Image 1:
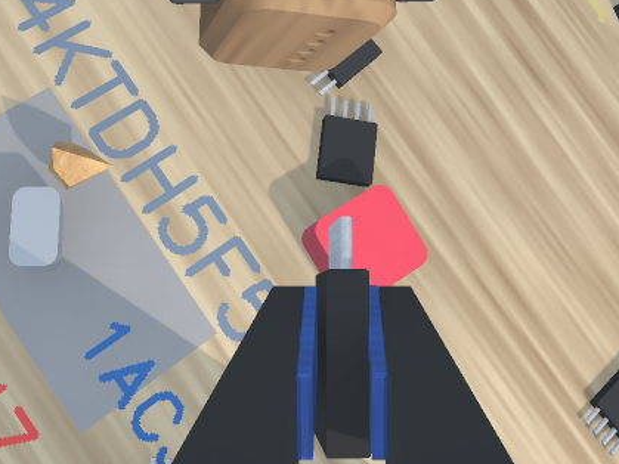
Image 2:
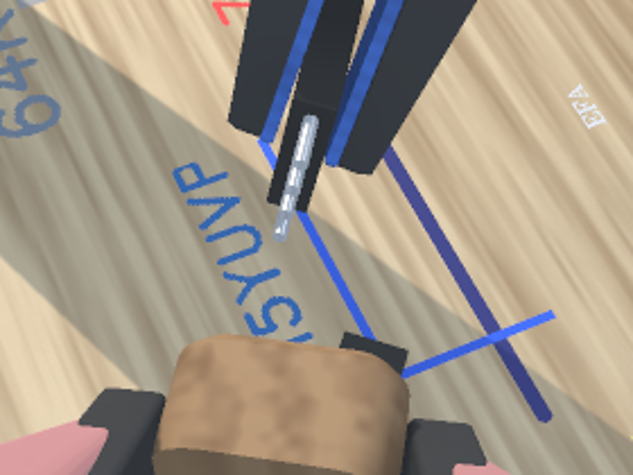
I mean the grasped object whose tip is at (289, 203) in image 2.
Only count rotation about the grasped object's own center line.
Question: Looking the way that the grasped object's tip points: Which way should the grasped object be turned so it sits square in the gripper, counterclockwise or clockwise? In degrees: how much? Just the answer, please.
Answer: 6 degrees counterclockwise
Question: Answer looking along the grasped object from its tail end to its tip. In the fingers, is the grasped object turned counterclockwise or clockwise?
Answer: clockwise
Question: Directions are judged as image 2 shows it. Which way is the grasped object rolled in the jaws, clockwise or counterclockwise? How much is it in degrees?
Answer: 6 degrees counterclockwise
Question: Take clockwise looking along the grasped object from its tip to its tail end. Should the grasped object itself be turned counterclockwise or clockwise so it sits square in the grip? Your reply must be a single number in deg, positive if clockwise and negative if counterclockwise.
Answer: 6
